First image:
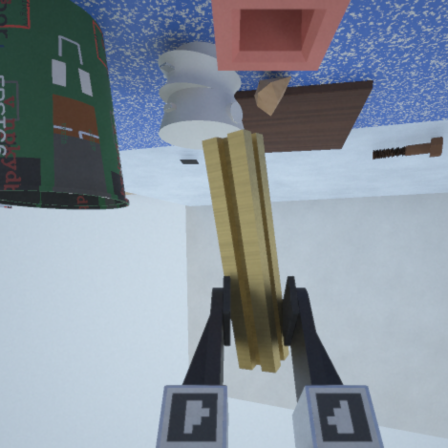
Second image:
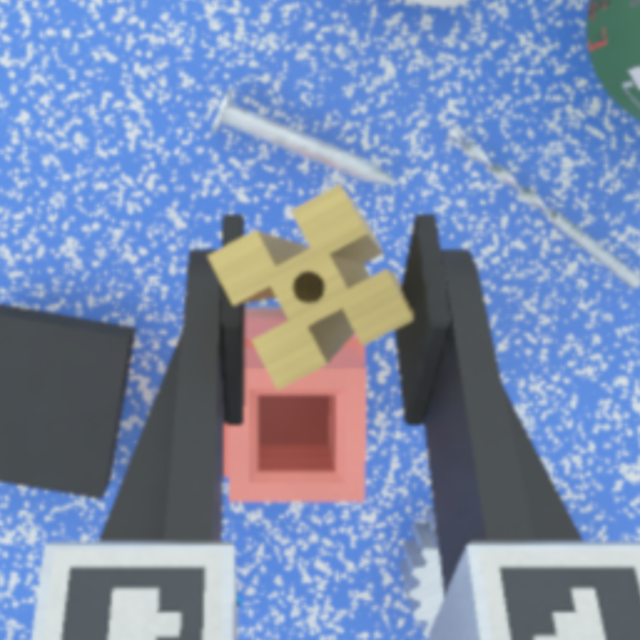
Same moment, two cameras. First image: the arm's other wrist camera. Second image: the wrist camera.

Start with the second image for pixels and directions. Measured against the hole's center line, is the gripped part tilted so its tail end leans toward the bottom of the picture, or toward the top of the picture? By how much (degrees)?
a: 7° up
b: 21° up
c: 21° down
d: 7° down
a
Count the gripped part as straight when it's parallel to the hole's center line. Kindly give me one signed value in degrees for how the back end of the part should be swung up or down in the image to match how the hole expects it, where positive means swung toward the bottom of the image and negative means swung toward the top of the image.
+7°
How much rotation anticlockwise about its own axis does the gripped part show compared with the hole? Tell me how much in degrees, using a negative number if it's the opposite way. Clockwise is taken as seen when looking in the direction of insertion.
29
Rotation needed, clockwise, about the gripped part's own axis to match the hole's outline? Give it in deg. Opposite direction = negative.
29
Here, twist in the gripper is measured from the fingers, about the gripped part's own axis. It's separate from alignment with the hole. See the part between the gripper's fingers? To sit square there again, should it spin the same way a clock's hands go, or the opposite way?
It should spin the same way as a clock's hands, by 28°.
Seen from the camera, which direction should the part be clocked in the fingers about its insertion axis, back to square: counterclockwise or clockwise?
clockwise
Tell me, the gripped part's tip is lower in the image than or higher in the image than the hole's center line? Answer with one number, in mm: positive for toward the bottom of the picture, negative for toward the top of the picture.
-31.8
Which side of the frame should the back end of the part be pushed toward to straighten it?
Right
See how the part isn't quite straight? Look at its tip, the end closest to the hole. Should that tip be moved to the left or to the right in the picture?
Left
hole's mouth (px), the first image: [273, 39]
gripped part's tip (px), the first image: [232, 137]
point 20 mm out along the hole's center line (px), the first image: [272, 132]
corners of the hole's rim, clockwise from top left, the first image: [240, 15], [316, 15], [300, 58], [239, 58]
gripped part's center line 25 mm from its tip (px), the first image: [243, 214]
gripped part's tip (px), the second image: [353, 282]
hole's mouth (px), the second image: [297, 435]
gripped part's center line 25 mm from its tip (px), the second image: [344, 283]
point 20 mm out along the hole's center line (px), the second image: [302, 468]
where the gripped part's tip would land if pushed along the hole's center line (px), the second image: [347, 274]
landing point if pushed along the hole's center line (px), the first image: [232, 101]
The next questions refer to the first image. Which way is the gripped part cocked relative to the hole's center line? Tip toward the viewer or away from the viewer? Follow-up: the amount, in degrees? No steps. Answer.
7° toward
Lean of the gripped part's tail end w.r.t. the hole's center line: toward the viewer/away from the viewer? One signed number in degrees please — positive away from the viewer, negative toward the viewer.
7
